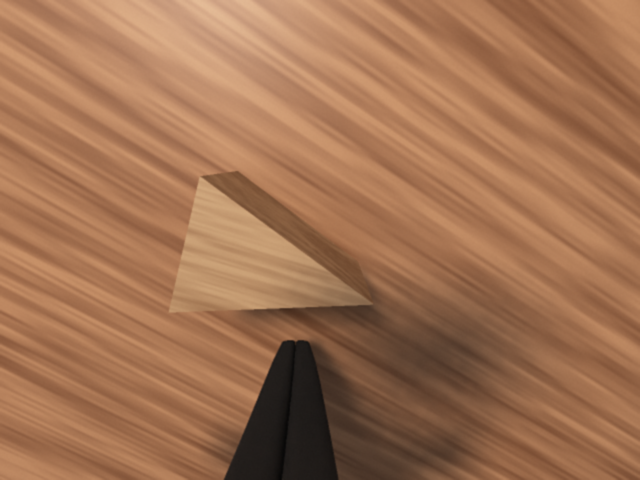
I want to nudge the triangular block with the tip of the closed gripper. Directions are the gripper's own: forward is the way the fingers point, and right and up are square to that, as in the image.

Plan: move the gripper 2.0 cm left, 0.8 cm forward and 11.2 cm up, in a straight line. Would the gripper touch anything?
Yes

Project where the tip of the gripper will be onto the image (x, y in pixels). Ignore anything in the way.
(204, 22)

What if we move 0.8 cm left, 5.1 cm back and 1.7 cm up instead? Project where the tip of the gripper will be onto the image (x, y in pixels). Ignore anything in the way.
(249, 457)

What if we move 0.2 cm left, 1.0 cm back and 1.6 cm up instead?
(286, 336)
